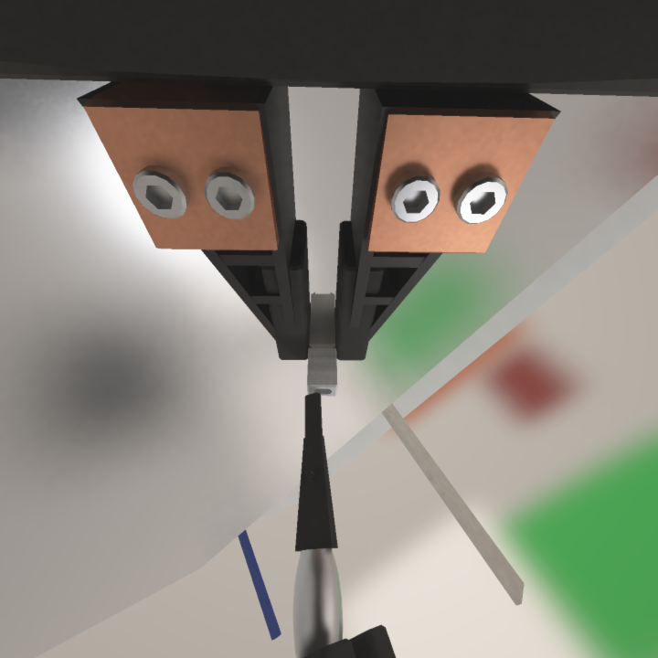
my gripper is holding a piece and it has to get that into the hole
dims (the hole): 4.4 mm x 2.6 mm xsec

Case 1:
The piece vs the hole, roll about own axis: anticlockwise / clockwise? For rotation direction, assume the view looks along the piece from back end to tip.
anticlockwise
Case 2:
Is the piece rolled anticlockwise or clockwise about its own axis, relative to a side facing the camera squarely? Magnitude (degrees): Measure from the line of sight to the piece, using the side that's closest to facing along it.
Can't tell exactly from this view: somewhere between 5.0 deg anticlockwise and 33.0 deg anticlockwise. A closer look or another angle would help.
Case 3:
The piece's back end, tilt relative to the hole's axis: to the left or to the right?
right
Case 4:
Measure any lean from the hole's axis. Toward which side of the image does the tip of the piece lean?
Left
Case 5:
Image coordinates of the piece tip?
[312, 395]
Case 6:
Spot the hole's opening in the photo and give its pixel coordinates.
[322, 391]
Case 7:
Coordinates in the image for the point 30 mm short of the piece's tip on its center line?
[316, 566]
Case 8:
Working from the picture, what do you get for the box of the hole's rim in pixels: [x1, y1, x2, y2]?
[312, 388, 331, 394]
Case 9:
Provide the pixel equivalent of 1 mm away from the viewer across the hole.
2.1
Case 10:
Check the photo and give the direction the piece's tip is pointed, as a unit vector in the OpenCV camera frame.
[-0.06, -0.78, 0.62]
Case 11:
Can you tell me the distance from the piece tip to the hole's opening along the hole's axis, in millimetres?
1 mm
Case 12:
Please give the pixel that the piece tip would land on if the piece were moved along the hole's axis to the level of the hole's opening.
[312, 391]
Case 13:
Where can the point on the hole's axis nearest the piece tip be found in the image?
[322, 395]
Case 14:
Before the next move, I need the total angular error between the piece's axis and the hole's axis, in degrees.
2.7 deg
